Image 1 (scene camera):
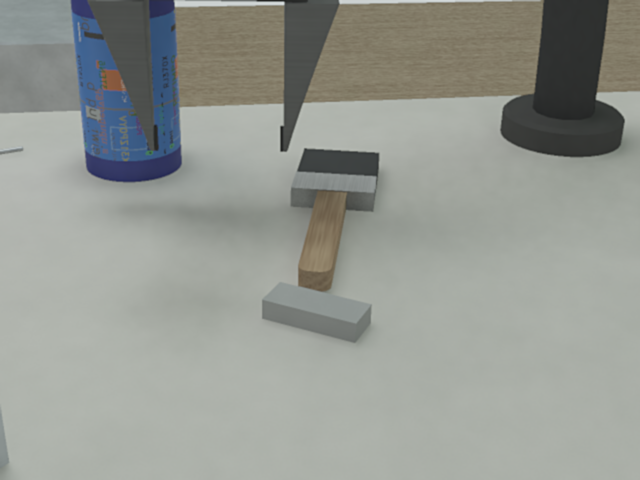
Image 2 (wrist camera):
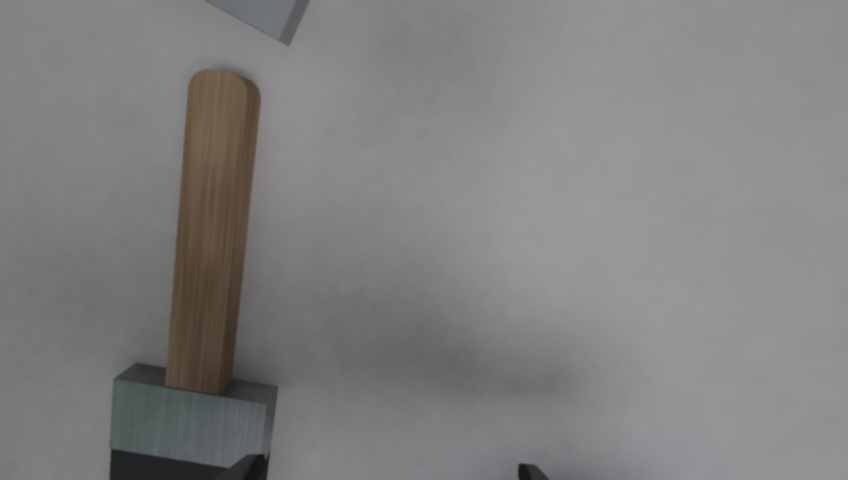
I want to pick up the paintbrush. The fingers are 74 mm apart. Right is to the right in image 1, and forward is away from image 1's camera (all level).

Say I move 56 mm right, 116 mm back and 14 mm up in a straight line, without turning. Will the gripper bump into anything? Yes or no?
No
